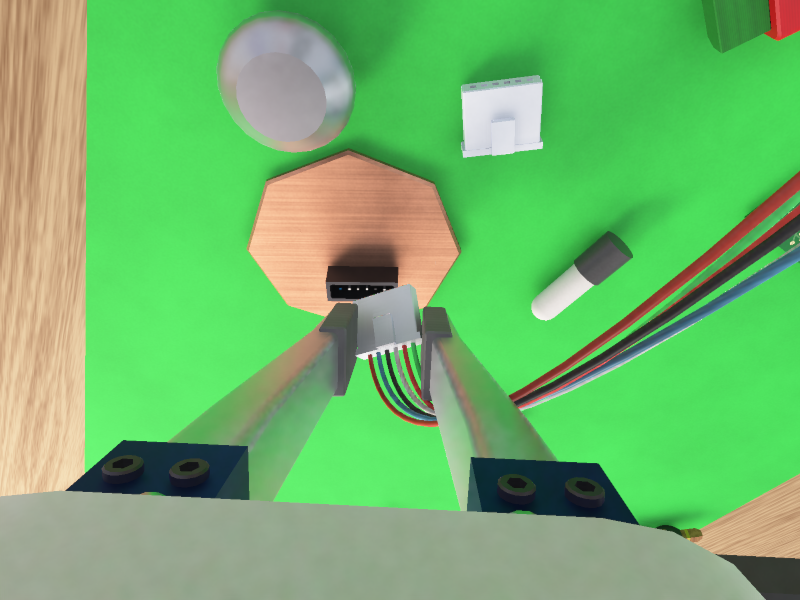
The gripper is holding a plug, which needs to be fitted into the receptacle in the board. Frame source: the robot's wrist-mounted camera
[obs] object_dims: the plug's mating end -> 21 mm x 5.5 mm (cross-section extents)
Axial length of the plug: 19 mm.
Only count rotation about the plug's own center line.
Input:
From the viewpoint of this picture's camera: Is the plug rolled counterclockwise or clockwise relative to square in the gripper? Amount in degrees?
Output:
counterclockwise, 24 degrees

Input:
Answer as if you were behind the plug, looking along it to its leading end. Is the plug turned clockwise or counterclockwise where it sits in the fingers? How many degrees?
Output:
counterclockwise, 24 degrees

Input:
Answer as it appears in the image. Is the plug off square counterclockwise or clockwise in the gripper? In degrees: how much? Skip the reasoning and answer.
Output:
counterclockwise, 24 degrees

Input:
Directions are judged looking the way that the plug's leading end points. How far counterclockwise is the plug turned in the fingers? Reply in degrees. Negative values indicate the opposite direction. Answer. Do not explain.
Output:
24

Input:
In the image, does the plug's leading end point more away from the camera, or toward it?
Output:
away
